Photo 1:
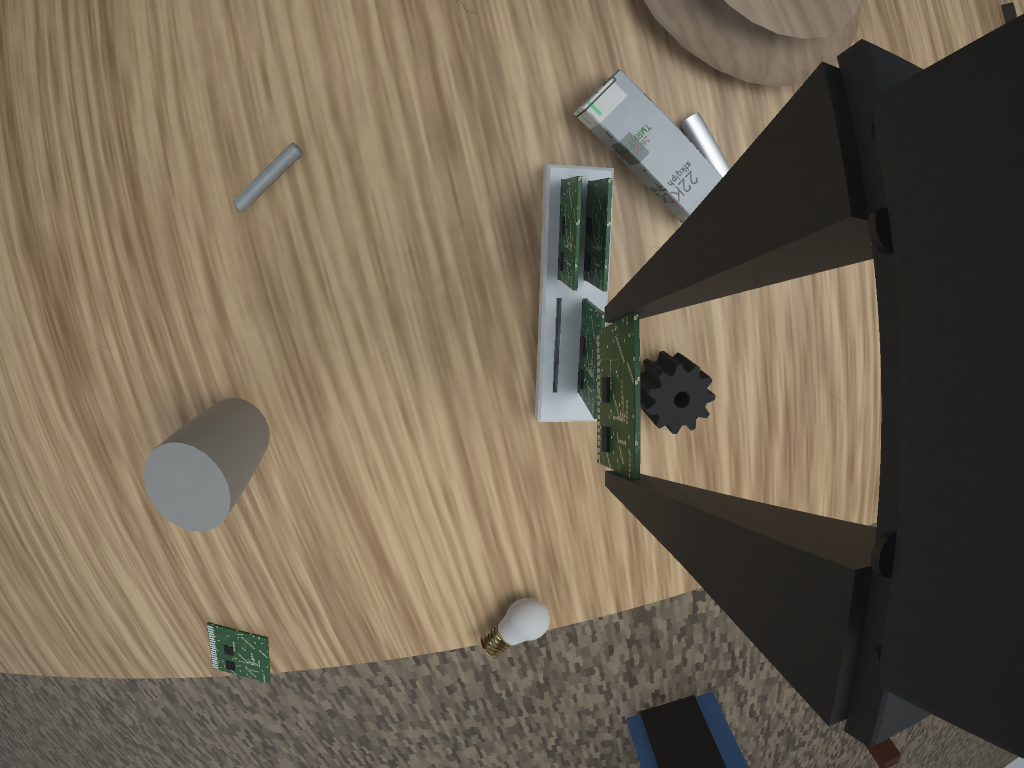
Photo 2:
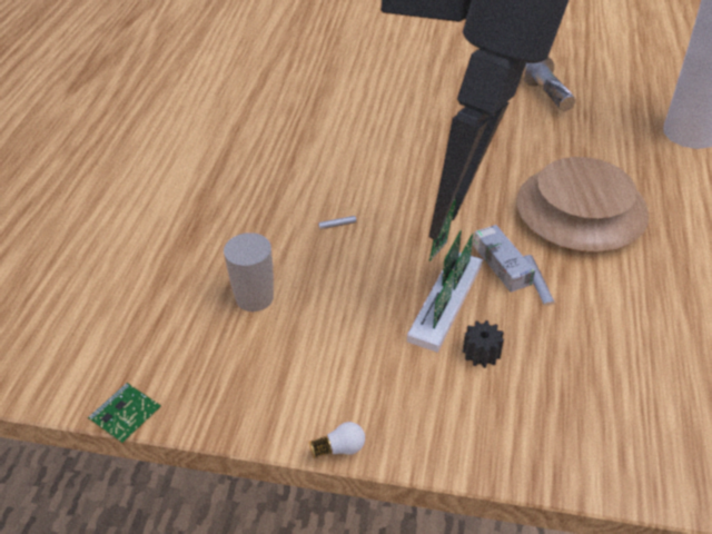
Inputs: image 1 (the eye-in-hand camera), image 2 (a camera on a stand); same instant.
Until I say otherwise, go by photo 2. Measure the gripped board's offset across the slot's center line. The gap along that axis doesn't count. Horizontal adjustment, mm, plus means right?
-2.6 mm

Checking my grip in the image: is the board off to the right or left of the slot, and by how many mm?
Right, 2.6 mm

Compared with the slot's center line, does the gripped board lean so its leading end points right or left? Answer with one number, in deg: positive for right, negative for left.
-6

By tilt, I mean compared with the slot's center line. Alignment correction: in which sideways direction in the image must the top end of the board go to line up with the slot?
Left

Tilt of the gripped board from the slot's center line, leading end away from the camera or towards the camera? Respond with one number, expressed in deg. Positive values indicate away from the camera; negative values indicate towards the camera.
-18

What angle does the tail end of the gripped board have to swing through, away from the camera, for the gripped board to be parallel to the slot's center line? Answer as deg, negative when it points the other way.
-18

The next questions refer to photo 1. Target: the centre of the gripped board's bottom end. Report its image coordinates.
[599, 396]

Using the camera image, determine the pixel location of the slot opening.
[557, 346]

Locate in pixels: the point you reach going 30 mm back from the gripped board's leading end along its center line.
[627, 396]

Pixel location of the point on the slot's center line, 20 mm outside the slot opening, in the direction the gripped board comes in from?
[565, 358]

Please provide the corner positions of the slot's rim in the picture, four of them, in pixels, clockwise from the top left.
[557, 298], [561, 298], [557, 392], [552, 392]

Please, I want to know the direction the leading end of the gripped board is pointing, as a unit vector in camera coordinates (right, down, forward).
[-0.09, 0.04, 1.00]

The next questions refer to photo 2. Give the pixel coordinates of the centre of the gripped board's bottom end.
[438, 251]

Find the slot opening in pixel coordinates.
[430, 307]

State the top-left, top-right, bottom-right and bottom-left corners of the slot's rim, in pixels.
[437, 291], [440, 292], [422, 325], [420, 324]

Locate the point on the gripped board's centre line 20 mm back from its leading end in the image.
[442, 228]

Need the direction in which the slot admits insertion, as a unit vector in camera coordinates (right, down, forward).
[0.01, 0.70, 0.71]

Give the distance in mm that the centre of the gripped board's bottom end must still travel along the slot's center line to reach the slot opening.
66.2 mm

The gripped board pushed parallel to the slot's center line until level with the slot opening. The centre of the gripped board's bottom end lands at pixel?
[433, 308]

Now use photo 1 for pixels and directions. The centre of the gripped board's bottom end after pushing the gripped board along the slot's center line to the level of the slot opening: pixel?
[563, 345]

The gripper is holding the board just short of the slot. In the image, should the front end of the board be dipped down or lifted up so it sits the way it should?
up

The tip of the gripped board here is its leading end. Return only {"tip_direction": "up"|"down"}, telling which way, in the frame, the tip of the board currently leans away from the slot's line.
{"tip_direction": "down"}
